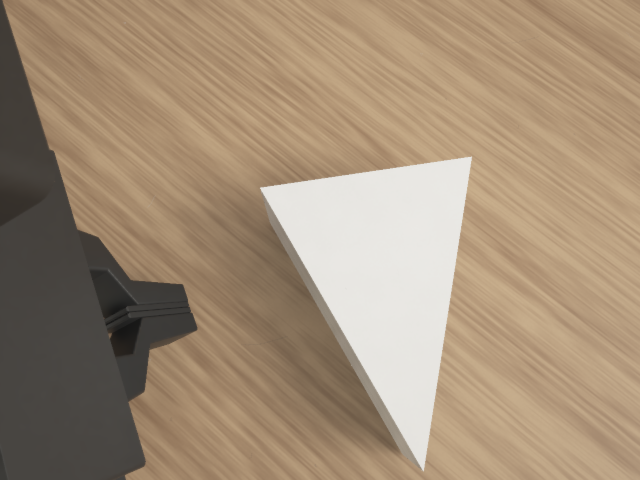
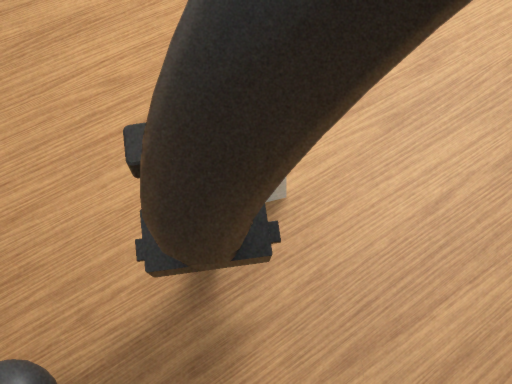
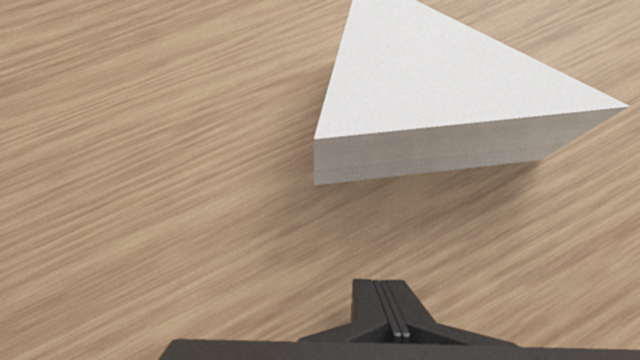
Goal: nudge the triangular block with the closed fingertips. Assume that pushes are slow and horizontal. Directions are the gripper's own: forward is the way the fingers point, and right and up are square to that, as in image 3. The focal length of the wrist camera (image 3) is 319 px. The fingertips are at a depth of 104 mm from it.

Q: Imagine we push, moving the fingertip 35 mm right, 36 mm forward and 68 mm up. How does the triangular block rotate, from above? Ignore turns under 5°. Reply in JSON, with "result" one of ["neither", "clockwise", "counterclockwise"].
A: {"result": "counterclockwise"}

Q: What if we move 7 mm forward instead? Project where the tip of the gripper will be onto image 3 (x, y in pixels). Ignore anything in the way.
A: [372, 289]

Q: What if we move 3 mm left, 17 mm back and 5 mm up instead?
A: [379, 315]
